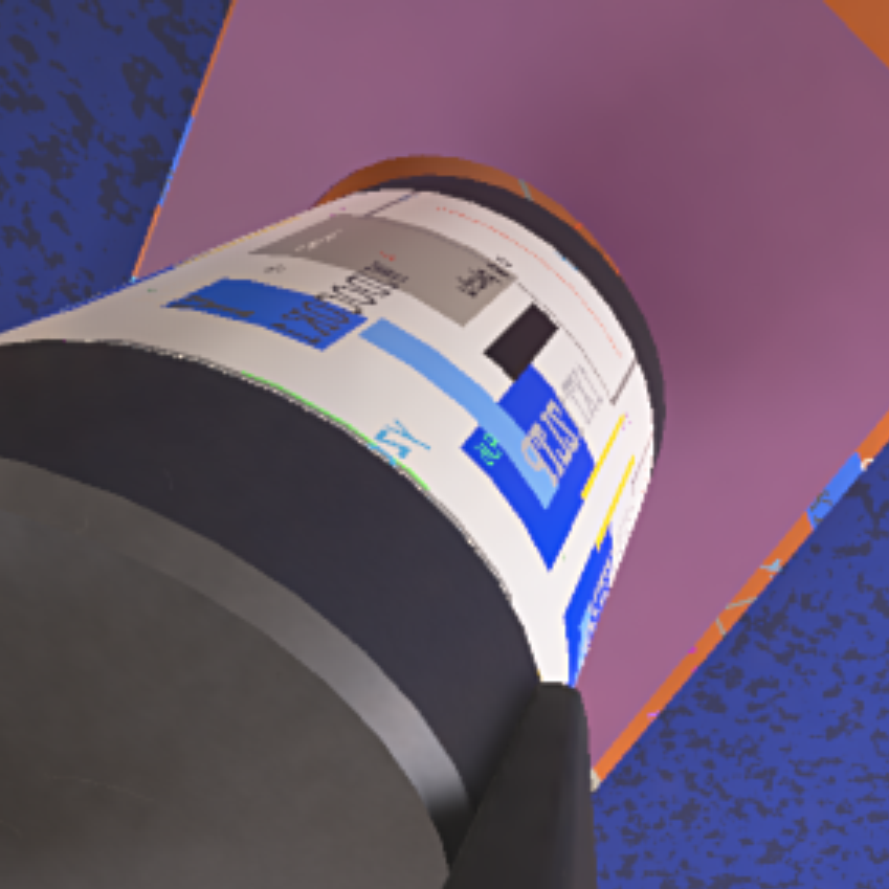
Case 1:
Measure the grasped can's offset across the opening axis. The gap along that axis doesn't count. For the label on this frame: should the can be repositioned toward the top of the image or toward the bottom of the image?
Bottom
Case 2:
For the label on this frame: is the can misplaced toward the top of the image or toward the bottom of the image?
Top
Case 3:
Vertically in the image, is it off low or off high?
High
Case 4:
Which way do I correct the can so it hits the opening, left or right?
left
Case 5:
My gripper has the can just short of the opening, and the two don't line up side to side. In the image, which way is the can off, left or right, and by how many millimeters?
Right, 11.3 mm
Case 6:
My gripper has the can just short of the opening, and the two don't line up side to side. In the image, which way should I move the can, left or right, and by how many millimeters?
Left, 11.3 mm
